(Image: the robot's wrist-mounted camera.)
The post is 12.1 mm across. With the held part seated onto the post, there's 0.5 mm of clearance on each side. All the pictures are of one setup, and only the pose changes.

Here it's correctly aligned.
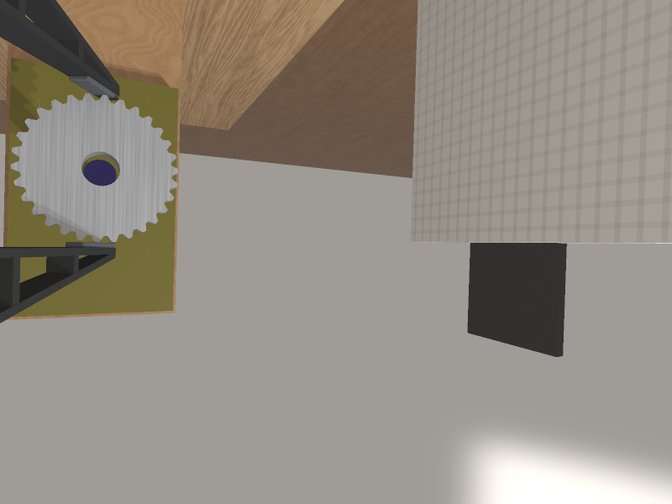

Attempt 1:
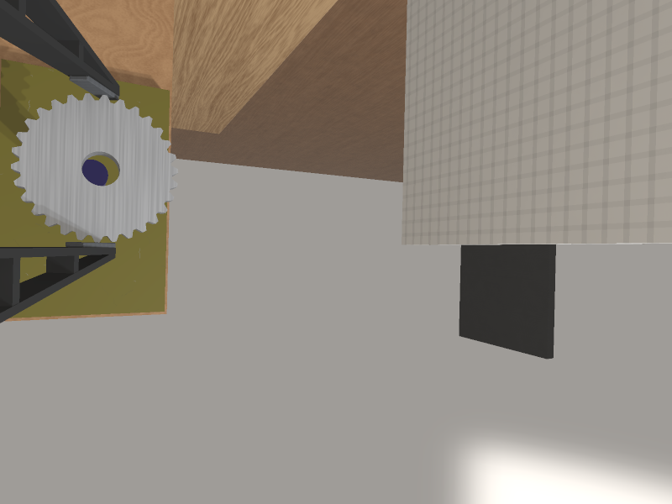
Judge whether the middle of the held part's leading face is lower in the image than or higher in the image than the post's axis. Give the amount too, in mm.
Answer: 0 mm

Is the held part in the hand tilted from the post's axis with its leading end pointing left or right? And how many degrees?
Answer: Right, 1°

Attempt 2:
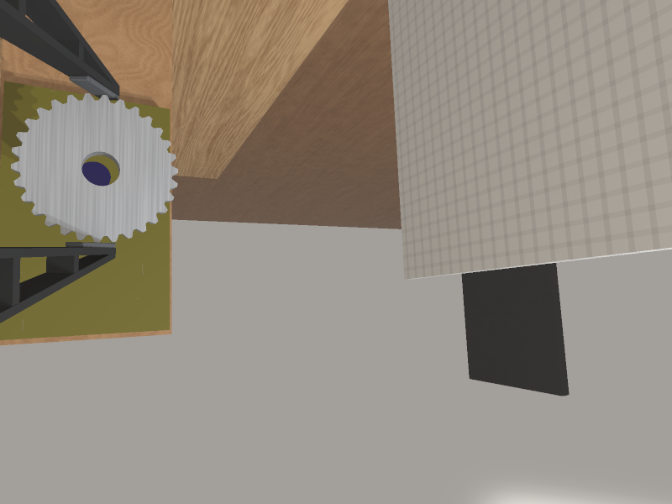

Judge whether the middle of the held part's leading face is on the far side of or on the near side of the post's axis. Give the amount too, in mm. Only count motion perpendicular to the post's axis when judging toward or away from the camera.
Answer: 0 mm

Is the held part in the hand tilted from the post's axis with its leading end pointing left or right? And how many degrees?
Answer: 0°
